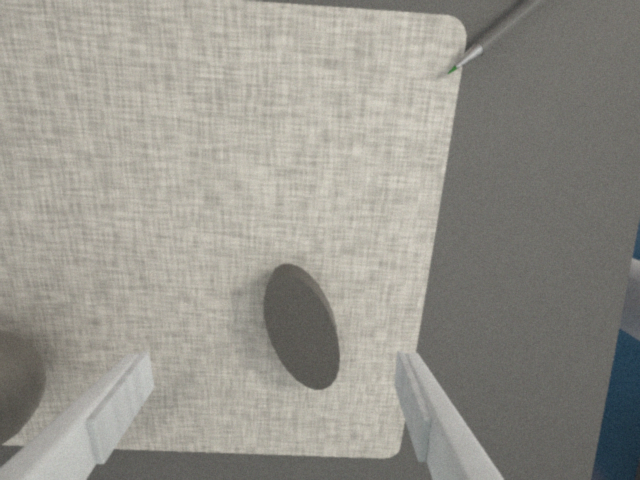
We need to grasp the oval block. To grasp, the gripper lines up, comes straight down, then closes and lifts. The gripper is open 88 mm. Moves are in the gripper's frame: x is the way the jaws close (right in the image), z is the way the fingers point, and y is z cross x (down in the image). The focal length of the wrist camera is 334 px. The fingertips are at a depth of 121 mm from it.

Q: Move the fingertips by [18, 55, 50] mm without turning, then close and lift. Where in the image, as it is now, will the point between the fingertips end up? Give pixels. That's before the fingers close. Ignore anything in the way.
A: [320, 393]

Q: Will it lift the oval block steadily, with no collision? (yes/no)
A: no
